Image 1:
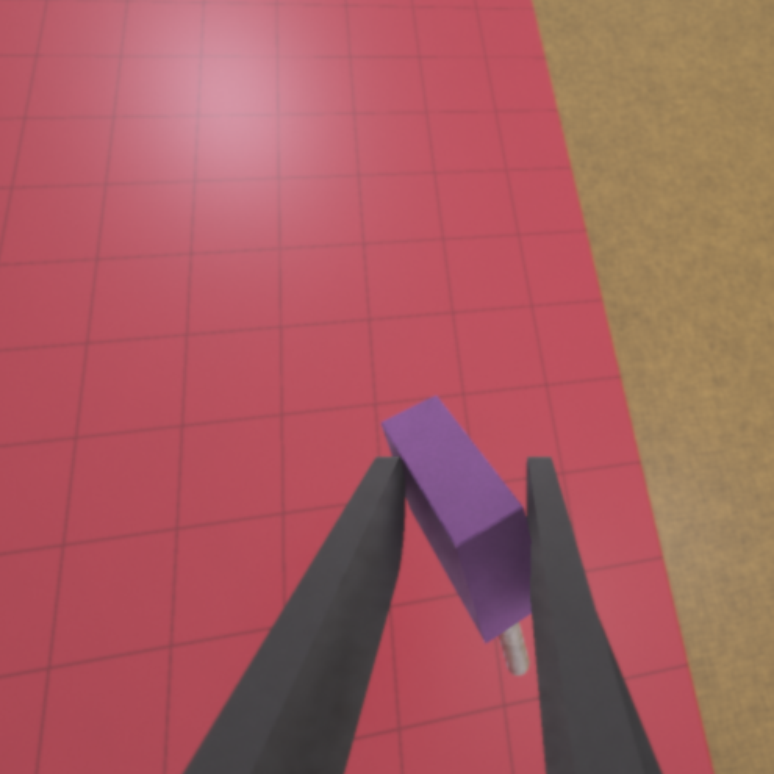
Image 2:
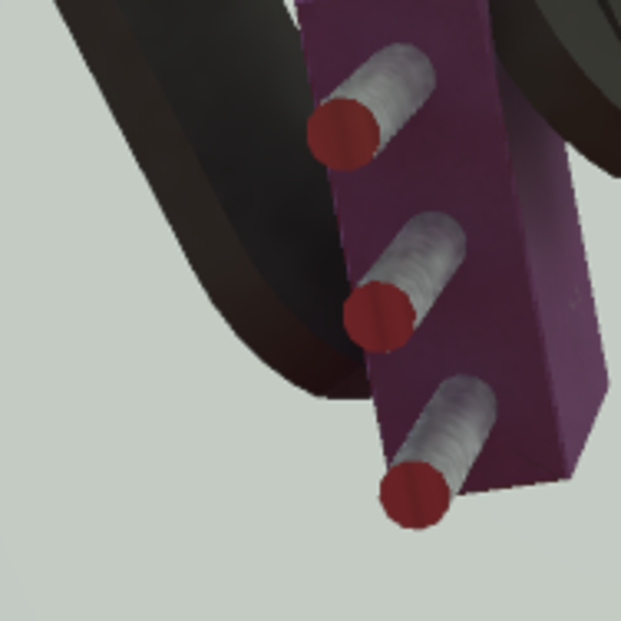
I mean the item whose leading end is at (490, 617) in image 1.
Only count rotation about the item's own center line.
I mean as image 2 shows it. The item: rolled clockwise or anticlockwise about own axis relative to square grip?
clockwise
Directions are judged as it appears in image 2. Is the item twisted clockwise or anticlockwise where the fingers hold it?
clockwise
